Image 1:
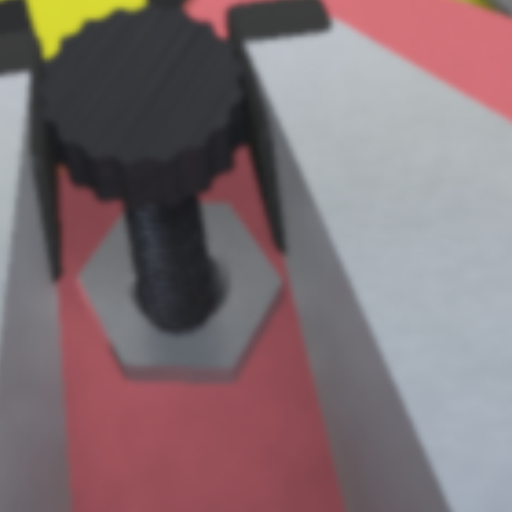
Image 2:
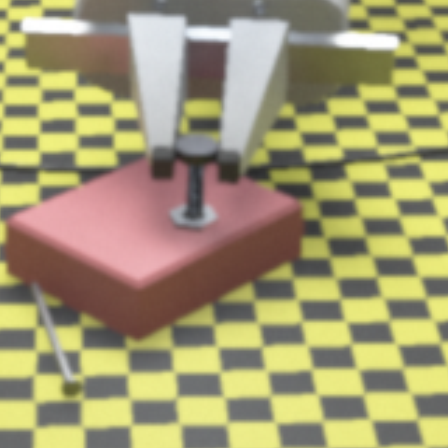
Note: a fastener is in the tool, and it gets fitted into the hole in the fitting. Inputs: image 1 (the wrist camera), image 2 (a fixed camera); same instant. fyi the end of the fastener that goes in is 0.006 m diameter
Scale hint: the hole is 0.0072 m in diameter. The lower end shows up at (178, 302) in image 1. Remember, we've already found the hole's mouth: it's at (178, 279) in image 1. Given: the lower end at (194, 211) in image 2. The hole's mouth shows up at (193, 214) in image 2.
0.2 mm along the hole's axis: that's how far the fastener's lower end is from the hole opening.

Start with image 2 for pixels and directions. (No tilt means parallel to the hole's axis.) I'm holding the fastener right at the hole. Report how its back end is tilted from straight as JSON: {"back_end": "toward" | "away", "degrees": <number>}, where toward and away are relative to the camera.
{"back_end": "toward", "degrees": 2}
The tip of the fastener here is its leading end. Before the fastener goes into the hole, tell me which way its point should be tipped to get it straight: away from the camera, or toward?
Toward
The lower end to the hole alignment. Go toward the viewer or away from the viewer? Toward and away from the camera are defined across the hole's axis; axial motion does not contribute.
toward
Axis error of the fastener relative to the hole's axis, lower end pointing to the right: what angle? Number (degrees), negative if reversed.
-1
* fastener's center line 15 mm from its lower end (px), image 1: (156, 174)
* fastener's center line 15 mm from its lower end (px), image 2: (196, 171)
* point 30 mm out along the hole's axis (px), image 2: (195, 132)
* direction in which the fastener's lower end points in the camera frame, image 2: [-0.04, 0.89, 0.46]
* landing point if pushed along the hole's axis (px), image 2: (194, 211)
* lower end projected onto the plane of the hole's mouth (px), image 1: (178, 304)
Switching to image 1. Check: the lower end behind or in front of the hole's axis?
in front
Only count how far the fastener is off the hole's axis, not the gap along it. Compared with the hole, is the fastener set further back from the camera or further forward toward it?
Further forward
